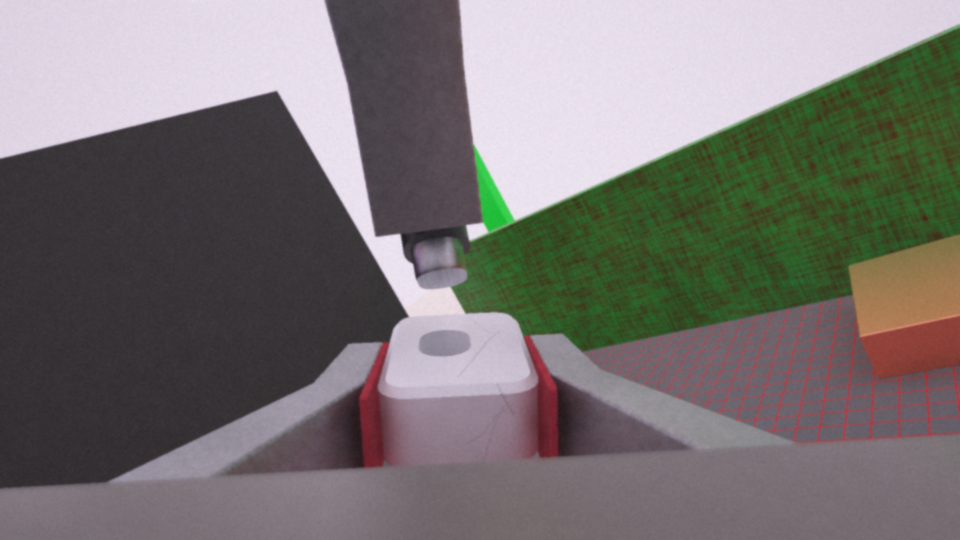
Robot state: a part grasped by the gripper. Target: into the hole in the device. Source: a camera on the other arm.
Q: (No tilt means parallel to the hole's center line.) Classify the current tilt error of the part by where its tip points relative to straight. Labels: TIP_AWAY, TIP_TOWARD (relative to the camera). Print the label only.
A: TIP_TOWARD

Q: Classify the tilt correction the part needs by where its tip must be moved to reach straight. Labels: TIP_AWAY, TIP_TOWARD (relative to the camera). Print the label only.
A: TIP_AWAY

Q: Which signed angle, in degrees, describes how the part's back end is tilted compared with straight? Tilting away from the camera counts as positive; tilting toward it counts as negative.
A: +30°

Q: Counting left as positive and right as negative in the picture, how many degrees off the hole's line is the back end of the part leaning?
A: 7°

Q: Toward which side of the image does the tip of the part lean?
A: Right

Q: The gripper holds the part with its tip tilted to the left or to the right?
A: The tip is tilted to the right.

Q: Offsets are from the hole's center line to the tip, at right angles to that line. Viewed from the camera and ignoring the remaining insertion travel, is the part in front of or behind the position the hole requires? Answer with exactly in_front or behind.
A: in_front

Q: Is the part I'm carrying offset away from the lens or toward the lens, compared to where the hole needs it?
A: It's offset toward the lens.

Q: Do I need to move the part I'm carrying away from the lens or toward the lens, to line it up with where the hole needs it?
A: I need to move it away from the lens.
